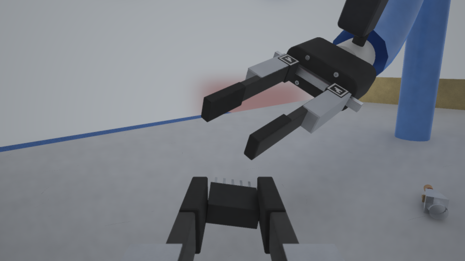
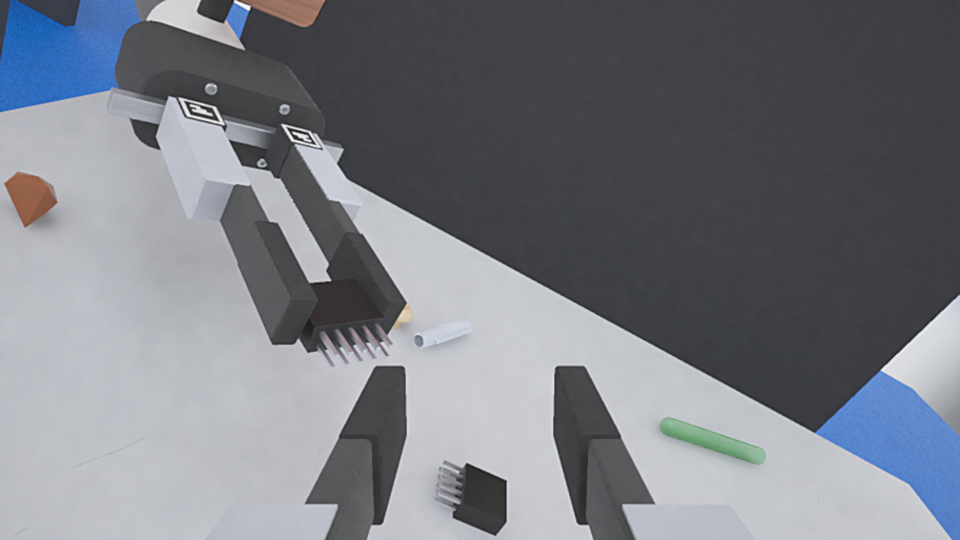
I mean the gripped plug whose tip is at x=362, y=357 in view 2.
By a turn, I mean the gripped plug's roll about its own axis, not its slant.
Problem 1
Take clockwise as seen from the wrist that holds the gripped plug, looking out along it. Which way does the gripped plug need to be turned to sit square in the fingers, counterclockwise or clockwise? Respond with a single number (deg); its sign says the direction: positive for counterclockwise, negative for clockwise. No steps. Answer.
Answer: 9
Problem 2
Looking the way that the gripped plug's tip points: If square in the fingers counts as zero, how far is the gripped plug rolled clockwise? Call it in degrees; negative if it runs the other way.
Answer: 9
